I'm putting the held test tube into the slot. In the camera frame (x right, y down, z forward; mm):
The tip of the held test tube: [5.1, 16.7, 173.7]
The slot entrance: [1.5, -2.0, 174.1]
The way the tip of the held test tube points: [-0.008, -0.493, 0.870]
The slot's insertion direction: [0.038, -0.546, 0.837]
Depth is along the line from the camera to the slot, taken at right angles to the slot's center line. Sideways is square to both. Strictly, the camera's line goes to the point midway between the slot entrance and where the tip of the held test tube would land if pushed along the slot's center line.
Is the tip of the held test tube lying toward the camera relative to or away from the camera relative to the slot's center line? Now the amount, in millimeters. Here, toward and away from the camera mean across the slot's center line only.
Away, 15.3 mm

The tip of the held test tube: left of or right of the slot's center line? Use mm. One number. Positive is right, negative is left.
4.4

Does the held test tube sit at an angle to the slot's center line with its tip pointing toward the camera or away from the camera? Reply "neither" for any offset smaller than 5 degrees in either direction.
neither

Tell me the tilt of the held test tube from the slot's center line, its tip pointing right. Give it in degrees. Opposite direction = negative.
-3
